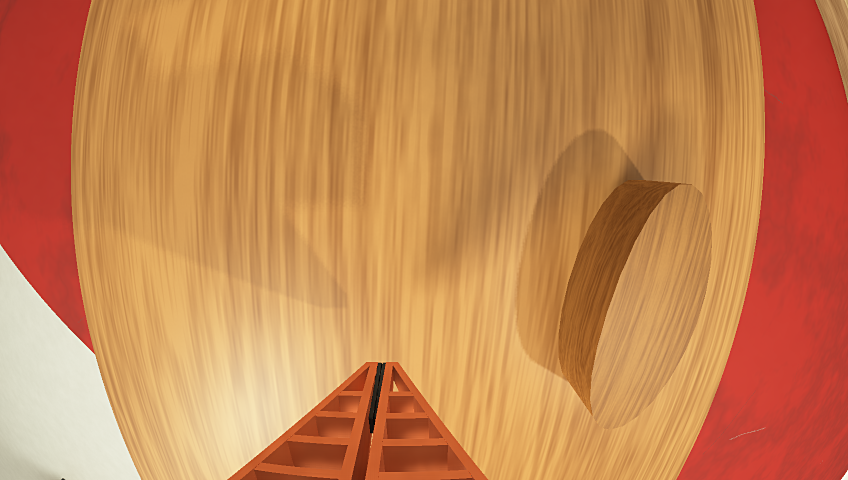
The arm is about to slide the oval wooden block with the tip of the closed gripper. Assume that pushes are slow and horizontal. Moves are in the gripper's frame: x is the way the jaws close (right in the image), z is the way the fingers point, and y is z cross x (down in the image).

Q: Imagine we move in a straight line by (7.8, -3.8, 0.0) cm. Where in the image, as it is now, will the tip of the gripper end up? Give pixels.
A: (650, 231)

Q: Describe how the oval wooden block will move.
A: It slides, and turns clockwise by about 20° (seen from above).

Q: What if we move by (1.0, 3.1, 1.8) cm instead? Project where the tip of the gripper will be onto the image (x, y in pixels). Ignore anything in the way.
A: (419, 416)
